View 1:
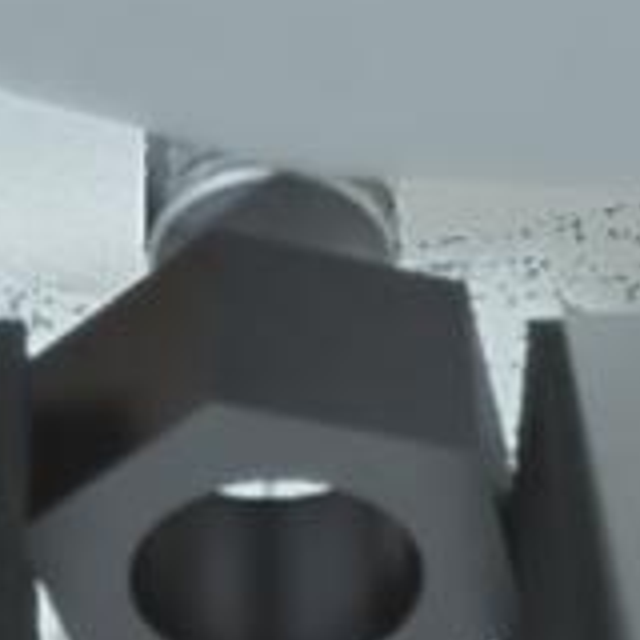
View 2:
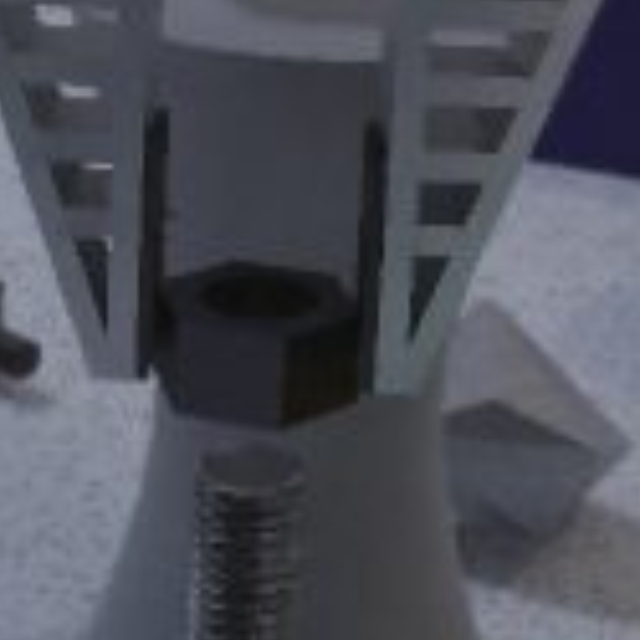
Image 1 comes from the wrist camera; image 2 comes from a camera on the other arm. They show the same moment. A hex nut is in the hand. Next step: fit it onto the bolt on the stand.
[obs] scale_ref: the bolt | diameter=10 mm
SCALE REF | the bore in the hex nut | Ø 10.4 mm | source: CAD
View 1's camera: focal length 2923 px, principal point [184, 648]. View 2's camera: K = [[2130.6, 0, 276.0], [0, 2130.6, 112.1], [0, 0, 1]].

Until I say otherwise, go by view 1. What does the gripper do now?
It's lined up and straight, so push it straight on.
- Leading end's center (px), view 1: [272, 402]
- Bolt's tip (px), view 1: [272, 265]
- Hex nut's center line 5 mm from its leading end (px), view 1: [274, 505]
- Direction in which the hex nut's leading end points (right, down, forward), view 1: [0.00, -0.78, 0.63]
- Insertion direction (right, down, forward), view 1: [0.00, -0.78, 0.63]
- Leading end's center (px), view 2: [253, 388]
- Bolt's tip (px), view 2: [251, 464]
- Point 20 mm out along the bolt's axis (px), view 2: [262, 250]
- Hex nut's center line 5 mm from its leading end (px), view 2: [256, 335]
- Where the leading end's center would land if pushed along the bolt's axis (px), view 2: [249, 464]
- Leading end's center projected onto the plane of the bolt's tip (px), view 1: [268, 265]
